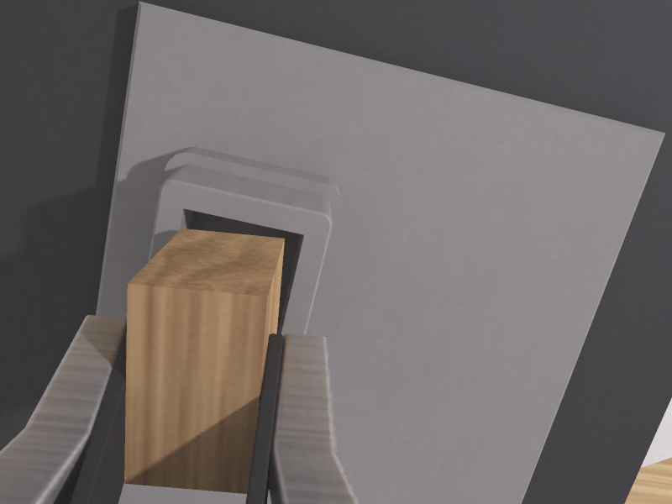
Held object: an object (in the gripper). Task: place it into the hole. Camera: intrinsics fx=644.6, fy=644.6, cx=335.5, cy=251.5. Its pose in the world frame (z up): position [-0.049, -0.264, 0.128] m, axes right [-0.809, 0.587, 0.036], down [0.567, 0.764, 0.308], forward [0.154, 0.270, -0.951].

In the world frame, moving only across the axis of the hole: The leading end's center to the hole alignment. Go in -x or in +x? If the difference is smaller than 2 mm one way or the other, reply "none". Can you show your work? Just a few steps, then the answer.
Move right ≈ -0.5 mm, along [-0.58, 0.82, 0.00]
Move away from the camera ≈ 0.2 mm, along [0.82, 0.58, 0.00]
x: -0.5 × -0.58 + 0.2 × 0.82 = 0.5 mm
So: none
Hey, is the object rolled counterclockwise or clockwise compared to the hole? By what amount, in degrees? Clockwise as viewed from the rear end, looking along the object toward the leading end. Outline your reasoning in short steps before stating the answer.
Across its leading end, its midline runs from (178, 308) to (278, 317)
Matched to the hole, that would run from (179, 301) to (277, 323)
So it's rolled about 8° counterclockwise
So: Counterclockwise, 8°
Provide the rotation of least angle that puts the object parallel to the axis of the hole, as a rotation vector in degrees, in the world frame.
[-3, 0, 0]
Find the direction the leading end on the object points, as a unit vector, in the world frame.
[0.00, 0.05, -1.00]
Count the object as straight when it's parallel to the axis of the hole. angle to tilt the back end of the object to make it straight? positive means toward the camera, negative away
-2°
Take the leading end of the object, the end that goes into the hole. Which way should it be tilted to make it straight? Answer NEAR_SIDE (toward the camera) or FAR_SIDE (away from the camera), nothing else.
NEAR_SIDE
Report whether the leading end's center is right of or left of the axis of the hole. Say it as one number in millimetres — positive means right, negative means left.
0.5
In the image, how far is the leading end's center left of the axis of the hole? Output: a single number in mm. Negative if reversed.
-0.5
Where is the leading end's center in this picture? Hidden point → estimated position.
(228, 312)
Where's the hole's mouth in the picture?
(227, 306)
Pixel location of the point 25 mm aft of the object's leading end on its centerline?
(195, 387)
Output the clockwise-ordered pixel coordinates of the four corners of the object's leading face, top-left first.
(181, 228), (284, 238), (272, 391), (175, 382)
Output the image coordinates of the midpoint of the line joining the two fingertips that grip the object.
(209, 352)
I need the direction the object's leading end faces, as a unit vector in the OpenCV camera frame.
[0.00, -0.27, 0.96]
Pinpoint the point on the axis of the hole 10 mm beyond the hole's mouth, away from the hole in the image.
(218, 333)
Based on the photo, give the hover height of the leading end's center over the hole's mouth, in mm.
2.4 mm
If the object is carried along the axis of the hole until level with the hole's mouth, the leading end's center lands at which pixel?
(230, 306)
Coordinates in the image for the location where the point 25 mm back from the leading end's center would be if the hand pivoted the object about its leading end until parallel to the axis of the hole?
(202, 396)
